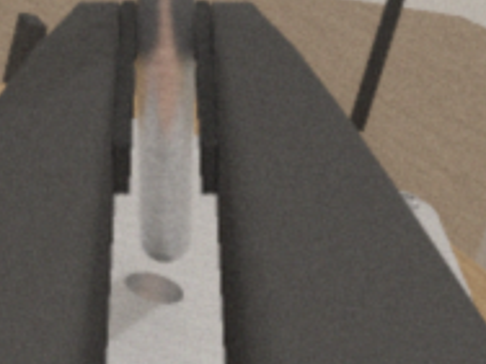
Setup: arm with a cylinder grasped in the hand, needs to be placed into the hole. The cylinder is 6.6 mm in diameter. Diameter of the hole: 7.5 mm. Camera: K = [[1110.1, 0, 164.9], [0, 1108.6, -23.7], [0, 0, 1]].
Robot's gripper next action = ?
Tilt the cylinder's tail end 12 deg to the right and 18 deg away from the viewer, pivoting on its tip. Move the cylinder 4 mm toward the viewer. Then slide it straight in.

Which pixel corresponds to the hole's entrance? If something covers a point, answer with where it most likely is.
(154,287)

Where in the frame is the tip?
(165,255)

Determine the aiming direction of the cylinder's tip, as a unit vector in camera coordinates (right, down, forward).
[0.00, 0.89, 0.46]

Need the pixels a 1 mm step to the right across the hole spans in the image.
8.2

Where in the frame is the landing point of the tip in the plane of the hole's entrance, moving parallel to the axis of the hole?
(159,275)

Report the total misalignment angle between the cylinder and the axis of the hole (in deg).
21 deg
